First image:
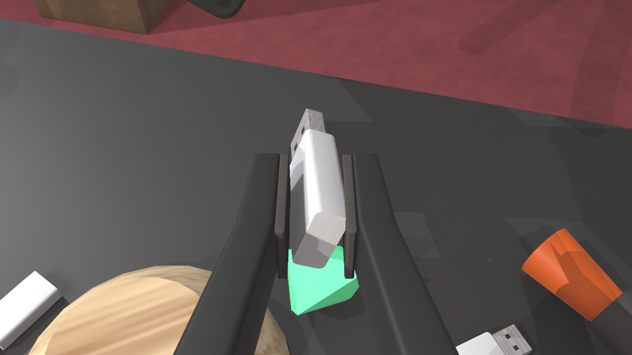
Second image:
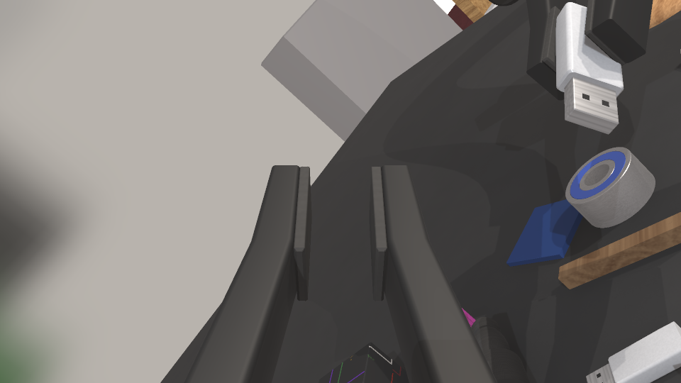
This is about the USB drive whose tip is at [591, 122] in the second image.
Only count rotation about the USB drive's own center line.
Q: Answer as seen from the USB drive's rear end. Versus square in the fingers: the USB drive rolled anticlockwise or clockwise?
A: clockwise
